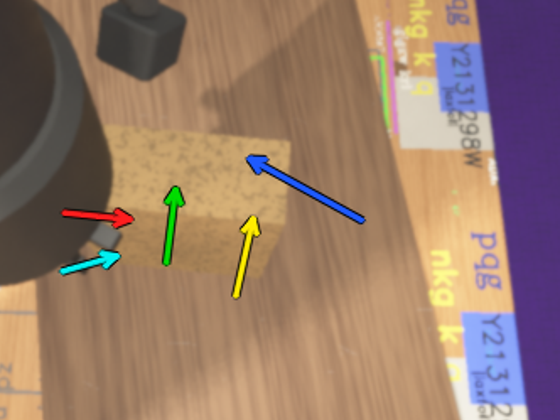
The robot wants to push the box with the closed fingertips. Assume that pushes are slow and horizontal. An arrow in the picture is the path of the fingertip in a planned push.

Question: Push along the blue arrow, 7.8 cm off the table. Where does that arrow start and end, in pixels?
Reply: From (361, 220) to (250, 159)

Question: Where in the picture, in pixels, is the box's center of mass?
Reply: (180, 211)

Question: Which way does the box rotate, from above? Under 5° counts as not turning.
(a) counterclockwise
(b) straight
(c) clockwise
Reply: a
